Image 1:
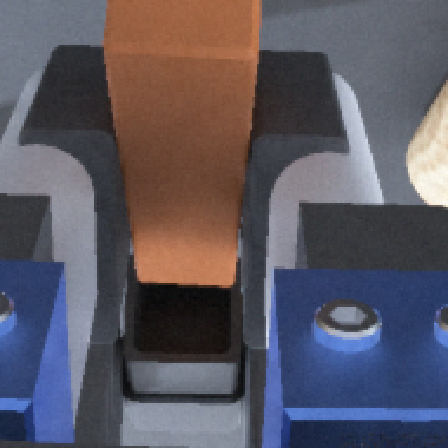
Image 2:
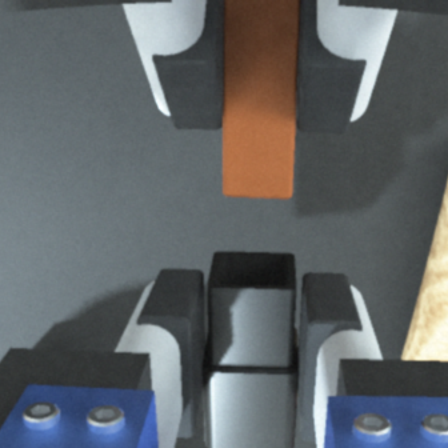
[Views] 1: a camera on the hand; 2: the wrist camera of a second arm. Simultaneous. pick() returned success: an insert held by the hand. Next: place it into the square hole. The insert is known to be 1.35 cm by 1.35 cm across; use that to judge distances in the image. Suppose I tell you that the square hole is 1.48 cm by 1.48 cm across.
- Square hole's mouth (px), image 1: (182, 307)
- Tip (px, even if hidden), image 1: (188, 239)
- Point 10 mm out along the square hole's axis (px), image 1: (182, 284)
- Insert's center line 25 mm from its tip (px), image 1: (187, 169)
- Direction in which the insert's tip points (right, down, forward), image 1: [-0.04, 0.38, 0.92]
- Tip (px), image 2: (259, 187)
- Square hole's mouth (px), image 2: (253, 269)
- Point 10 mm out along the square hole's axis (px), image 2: (253, 224)
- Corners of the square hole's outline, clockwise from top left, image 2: (220, 253), (287, 255), (289, 286), (214, 284)
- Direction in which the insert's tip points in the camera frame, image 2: [-0.03, 0.84, 0.54]
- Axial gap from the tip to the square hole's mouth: 16.5 mm
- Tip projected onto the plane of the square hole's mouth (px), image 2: (257, 260)
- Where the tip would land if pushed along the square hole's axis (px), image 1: (188, 280)
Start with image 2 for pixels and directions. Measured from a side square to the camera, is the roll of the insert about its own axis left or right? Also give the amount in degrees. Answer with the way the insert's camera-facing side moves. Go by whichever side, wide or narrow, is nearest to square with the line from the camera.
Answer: 3° left
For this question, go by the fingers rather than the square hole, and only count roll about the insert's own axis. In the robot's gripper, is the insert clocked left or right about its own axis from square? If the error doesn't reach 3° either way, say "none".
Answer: none
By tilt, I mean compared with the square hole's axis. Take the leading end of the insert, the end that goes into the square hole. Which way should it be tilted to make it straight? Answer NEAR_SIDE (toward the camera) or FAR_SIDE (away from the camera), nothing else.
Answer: NEAR_SIDE
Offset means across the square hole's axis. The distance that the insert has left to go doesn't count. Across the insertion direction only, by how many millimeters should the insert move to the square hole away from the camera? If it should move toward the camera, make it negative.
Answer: -4.4 mm
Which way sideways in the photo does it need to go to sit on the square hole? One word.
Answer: left
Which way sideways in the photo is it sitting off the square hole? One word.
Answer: right
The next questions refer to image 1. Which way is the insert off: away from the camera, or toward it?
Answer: away
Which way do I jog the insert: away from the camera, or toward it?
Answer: toward
